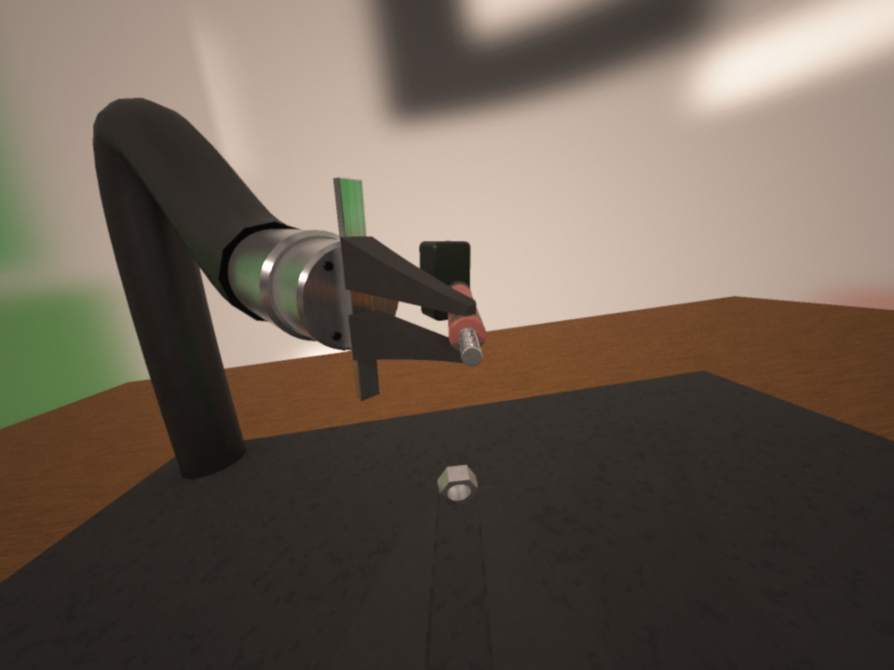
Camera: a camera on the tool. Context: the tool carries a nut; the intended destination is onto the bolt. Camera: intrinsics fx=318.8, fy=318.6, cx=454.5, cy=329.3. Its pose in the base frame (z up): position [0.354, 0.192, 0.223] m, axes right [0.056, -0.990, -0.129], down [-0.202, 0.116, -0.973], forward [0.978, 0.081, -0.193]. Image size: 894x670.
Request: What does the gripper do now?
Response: Tilt the nut's back end 5° left and 9° to the near side, pivoting on its leading end. Move the nut 8 mm right and 34 mm to the near side. Then push it straight on.

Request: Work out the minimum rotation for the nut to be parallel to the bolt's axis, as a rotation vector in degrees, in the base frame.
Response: [0, 9, -5]

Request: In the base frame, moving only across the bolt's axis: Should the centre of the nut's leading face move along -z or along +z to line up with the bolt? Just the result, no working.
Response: +z

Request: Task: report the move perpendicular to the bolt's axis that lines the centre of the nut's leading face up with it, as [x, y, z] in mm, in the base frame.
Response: [-3.4, -9.0, 33.9]

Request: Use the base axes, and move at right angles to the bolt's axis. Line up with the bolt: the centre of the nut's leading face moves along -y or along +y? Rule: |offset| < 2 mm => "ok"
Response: -y

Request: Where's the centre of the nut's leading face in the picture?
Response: (456, 476)

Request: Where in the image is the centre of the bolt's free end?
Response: (471, 357)

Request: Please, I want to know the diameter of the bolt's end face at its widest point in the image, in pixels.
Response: 21

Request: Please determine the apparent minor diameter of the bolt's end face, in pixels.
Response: 19

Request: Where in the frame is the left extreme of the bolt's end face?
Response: (461, 358)

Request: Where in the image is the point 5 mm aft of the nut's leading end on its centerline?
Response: (459, 492)

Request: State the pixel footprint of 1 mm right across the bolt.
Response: 3.6

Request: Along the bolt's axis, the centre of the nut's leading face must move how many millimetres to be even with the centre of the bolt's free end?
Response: 6 mm

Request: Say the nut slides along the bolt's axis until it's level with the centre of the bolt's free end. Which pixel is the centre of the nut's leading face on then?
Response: (455, 462)

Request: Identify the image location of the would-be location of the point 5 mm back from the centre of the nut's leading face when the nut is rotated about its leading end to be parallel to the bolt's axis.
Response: (457, 490)
